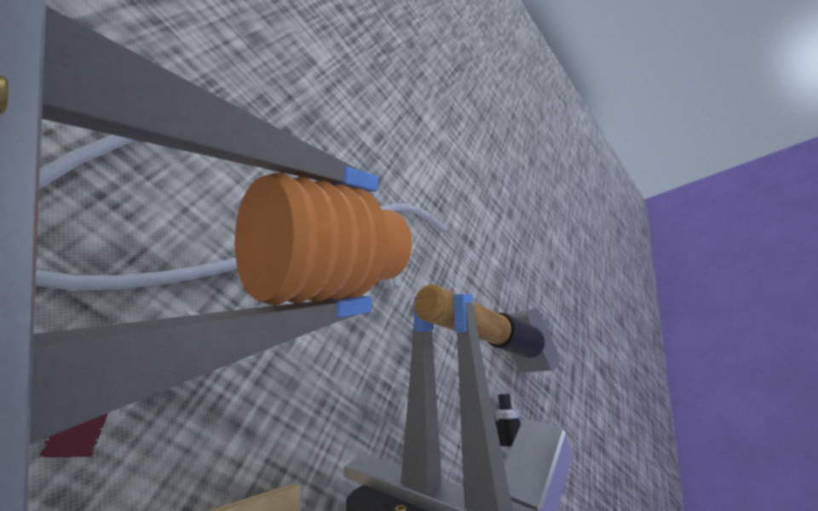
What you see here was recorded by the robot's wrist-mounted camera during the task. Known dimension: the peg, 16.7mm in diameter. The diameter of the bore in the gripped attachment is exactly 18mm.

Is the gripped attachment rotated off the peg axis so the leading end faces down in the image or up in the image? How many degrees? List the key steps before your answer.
Leading end at (386, 244)
30 mm back along its center line: (319, 241)
If it were straight, that would be at (323, 212)
The difference has a component of 27.6 px down in the image
At about 3.09 px/mm, that's 27.6 / 3.09 = 8.9 mm
Its back end leans asin(8.9 / 30) = 17° that way, so its leading end points up in the image
Answer: 17 deg up
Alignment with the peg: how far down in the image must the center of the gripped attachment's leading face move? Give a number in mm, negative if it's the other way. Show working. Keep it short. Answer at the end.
Leading end at (386, 244), peg at (426, 301)
Gap along the axis ≈ 31.9 mm
Pushed straight on, it lands at (435, 269)
Its miss has a component of 32.4 px up in the image
Scale that way ≈ 2.27 px/mm
Offset = 32.4 / 2.27 = 14.3 mm
Answer: 14.3
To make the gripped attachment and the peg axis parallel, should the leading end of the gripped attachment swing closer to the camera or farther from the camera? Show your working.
If it were straight, the gripped attachment would be seen about 50° from end-on
It's seen about 45° from end-on
Its back end leans 50 - 45 = 5° closer to the camera, so its leading end points farther from the camera
Answer: Closer
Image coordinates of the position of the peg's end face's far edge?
(416, 296)
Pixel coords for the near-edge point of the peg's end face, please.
(436, 306)
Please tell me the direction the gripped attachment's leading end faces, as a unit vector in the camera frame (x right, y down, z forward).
[0.67, 0.02, 0.74]
